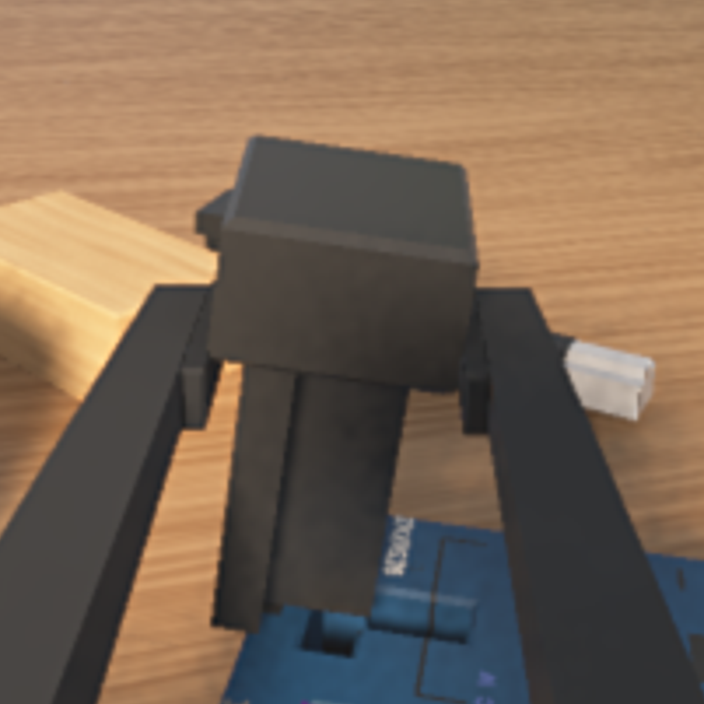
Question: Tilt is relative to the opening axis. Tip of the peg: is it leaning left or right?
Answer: Left.
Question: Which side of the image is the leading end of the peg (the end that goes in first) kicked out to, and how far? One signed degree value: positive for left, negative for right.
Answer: 5.2°
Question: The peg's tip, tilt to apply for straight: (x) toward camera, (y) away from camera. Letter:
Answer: x
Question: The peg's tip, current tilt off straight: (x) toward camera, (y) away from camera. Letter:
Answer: y
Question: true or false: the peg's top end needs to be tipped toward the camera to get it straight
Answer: false
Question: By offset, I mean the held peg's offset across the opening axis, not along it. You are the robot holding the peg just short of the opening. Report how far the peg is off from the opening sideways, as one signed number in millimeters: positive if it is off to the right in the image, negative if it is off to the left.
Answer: -11.1 mm
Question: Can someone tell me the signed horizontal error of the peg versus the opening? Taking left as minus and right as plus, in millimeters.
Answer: -11.1 mm
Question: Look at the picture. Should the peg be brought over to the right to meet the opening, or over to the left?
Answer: right
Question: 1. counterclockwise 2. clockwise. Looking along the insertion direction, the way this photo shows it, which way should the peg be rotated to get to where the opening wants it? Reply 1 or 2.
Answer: 2
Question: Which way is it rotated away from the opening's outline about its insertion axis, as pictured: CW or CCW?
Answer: CCW
